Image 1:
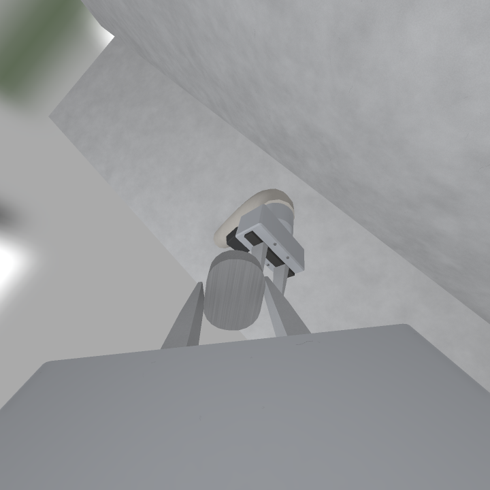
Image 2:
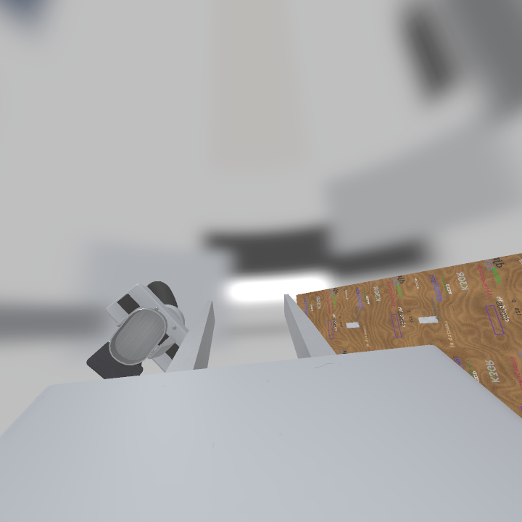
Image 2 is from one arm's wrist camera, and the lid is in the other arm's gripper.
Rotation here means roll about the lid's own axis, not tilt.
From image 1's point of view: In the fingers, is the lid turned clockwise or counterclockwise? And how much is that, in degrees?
clockwise, 12°
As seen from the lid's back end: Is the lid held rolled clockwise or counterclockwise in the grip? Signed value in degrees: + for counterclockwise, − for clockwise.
-12
